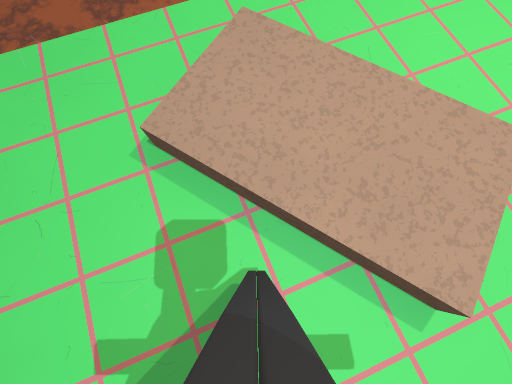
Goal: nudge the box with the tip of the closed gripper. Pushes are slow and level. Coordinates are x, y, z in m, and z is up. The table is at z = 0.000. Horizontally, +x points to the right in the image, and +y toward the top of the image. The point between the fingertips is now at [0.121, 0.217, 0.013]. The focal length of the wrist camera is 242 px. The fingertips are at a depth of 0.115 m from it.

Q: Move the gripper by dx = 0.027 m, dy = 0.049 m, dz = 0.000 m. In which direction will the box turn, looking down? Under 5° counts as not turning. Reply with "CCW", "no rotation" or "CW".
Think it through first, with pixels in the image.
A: The push goes from [256, 275] to [306, 178].
In the image, it goes mostly up.
The center of mass is at [327, 139].
The push's line passes through the center of mass.
Pushing up, through the center of mass, slides it with almost no turn.
Answer: no rotation

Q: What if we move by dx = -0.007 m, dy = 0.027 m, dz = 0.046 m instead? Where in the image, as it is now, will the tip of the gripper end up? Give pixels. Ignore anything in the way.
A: [234, 192]
